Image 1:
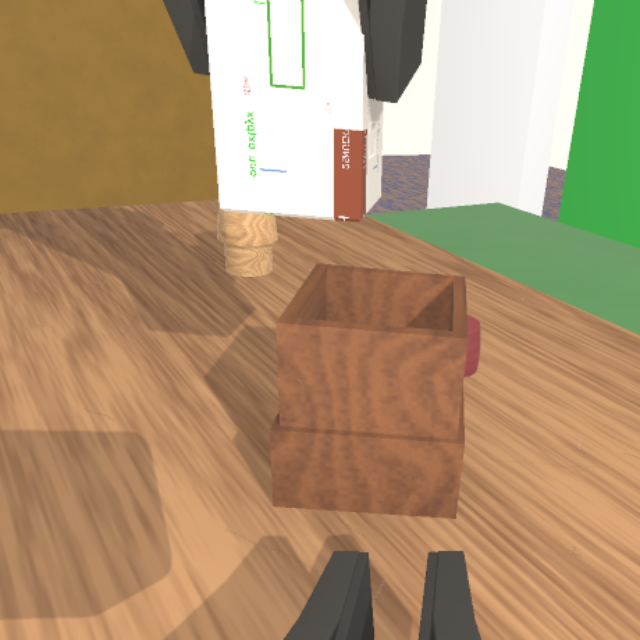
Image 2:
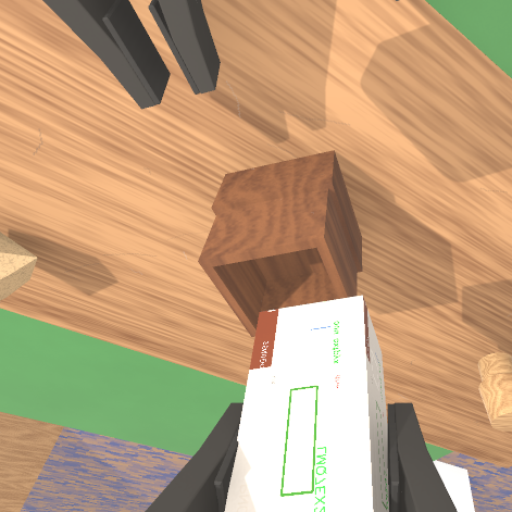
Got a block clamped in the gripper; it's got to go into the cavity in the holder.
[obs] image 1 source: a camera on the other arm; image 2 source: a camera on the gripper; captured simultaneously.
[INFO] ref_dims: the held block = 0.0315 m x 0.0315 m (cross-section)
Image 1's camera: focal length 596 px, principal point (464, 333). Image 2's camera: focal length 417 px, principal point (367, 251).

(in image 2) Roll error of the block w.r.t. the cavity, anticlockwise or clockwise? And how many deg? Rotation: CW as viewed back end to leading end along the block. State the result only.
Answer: 2 degrees clockwise
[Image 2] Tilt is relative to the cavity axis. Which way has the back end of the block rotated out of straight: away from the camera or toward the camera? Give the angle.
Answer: Away from the camera, 2°
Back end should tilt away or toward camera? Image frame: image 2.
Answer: toward
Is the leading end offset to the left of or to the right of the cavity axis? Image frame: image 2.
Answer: right
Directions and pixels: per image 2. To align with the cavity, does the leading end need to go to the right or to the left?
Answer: left
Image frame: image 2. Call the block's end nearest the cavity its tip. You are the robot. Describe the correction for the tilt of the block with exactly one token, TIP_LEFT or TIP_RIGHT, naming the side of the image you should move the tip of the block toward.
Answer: TIP_RIGHT
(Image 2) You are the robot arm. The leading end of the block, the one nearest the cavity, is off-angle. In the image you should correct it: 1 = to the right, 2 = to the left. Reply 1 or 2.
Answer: 1
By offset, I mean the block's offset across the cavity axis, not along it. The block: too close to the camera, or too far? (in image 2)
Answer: Too close
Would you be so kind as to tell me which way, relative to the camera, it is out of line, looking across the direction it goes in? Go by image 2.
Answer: Toward the camera
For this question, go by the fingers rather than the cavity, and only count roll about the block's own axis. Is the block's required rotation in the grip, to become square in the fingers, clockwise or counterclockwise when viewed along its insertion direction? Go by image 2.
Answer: Clockwise
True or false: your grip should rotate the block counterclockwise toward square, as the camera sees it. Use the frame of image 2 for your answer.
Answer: False
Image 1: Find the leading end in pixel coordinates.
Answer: (308, 205)
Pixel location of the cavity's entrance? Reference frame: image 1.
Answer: (383, 296)
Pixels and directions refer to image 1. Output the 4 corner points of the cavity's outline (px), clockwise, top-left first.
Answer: (326, 268), (453, 279), (453, 331), (295, 318)
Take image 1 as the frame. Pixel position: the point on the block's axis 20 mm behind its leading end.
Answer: (307, 119)
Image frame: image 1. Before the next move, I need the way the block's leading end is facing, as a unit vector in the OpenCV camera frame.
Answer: [-0.08, 0.92, 0.38]
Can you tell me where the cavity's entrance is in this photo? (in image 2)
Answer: (283, 293)
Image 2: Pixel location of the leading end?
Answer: (324, 331)
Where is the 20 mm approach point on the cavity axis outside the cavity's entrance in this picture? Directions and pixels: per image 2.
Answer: (276, 337)
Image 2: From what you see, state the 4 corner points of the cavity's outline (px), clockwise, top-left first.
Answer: (212, 266), (316, 247), (345, 316), (256, 330)
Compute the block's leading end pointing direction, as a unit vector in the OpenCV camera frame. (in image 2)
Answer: [-0.04, -0.70, 0.71]
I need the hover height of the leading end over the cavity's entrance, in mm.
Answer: 24
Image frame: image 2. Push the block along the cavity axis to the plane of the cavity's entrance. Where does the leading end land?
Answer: (328, 276)
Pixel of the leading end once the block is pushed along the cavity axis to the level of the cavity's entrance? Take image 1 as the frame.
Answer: (309, 296)
